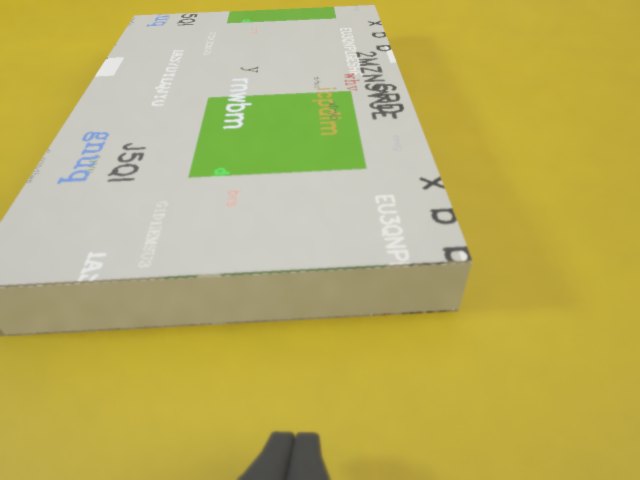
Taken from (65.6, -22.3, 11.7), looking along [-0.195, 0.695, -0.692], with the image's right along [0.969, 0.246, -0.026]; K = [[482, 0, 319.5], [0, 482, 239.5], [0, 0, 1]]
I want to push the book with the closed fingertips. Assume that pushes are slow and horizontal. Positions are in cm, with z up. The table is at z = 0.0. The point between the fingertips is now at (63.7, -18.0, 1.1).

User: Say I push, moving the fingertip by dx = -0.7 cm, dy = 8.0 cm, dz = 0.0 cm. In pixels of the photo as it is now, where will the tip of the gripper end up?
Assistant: (340, 208)

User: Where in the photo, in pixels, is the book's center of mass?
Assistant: (246, 118)

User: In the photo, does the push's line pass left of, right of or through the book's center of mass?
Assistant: Right of it

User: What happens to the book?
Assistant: It slides, and turns counterclockwise by about 10° (seen from above).

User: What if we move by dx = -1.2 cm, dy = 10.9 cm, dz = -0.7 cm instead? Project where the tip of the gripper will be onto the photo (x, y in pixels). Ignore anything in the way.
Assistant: (343, 173)

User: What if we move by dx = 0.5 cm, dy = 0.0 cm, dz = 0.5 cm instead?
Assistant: (315, 434)
